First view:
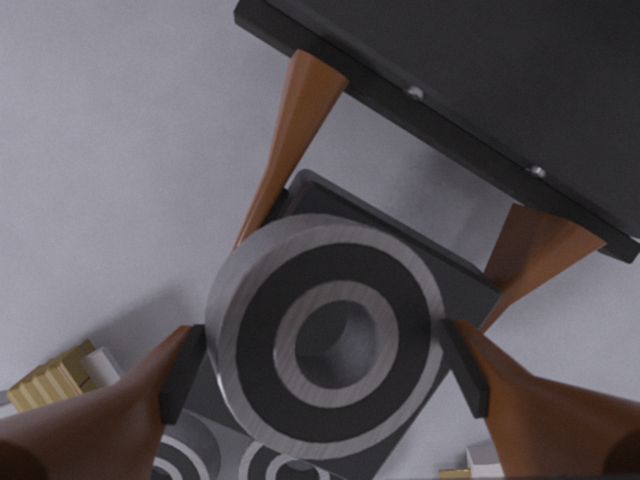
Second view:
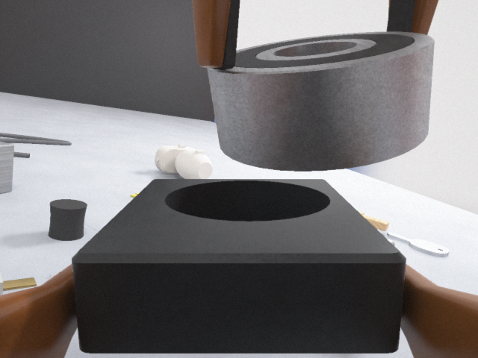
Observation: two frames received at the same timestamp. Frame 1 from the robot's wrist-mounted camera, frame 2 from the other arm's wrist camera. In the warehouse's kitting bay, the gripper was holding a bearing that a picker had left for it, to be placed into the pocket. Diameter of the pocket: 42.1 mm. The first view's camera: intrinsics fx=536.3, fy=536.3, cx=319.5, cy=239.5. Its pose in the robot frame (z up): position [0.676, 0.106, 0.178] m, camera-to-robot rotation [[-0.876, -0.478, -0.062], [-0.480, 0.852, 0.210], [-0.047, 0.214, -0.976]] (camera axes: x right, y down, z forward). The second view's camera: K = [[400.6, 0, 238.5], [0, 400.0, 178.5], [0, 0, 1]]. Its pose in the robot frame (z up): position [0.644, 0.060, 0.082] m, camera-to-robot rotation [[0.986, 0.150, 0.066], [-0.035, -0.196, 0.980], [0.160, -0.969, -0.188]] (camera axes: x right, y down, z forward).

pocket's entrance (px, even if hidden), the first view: (316, 371)
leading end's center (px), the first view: (310, 317)
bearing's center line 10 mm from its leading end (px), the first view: (327, 333)
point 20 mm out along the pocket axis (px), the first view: (325, 421)
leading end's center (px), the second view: (318, 130)
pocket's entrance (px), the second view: (247, 196)
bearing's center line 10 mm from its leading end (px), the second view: (315, 81)
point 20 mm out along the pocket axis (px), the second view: (247, 118)
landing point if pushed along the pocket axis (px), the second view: (314, 217)
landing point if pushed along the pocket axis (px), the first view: (304, 283)
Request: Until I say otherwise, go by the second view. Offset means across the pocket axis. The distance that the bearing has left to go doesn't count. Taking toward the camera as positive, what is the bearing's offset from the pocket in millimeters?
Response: 16.6 mm
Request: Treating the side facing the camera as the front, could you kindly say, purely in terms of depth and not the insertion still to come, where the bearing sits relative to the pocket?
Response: In front of it
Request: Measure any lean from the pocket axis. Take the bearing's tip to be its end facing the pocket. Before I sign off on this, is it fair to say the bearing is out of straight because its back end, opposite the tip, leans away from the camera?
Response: No
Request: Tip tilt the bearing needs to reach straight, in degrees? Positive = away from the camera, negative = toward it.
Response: -14°
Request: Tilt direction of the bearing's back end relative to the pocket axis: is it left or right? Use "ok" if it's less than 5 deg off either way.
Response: left
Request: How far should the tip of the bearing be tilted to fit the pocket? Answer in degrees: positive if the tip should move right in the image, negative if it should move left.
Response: -6°
